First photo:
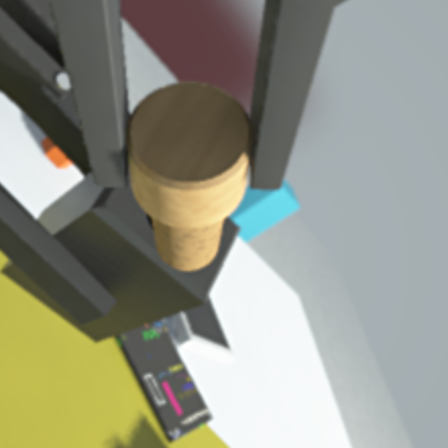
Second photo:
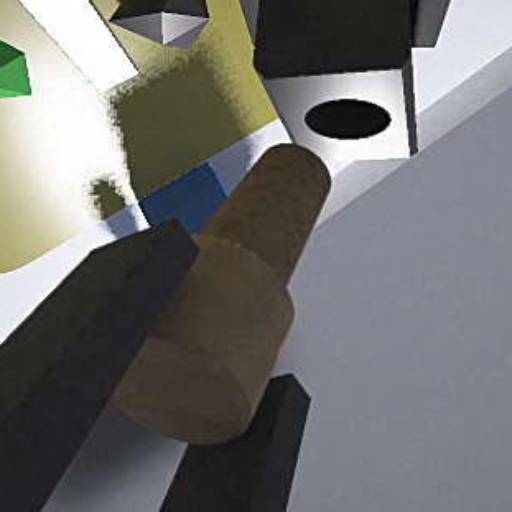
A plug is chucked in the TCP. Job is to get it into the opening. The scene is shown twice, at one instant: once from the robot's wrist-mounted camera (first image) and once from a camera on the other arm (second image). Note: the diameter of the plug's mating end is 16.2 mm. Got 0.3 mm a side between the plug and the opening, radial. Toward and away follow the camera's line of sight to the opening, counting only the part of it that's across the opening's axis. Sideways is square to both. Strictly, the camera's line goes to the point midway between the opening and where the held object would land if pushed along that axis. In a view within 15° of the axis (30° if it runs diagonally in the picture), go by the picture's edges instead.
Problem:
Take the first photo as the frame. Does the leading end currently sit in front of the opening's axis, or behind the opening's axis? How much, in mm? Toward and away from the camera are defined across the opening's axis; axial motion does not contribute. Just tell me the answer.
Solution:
in front, 8.2 mm
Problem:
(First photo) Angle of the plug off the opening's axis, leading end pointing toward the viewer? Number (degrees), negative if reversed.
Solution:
-27
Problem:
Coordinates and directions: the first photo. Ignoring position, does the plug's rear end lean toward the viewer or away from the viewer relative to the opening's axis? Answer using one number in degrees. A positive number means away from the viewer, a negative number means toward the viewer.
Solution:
-27
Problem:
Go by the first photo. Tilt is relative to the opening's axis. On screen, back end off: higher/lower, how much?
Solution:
Higher, 23°
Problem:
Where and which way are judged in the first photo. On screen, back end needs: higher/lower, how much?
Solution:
Lower, 23°
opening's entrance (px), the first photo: (173, 213)
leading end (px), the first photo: (187, 241)
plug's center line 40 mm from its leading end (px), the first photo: (189, 151)
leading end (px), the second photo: (294, 176)
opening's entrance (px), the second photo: (348, 120)
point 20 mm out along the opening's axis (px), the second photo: (347, 220)
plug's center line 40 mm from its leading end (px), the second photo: (190, 347)
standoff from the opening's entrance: 9.7 mm
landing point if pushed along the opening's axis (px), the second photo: (296, 131)
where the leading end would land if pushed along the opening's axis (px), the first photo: (165, 252)
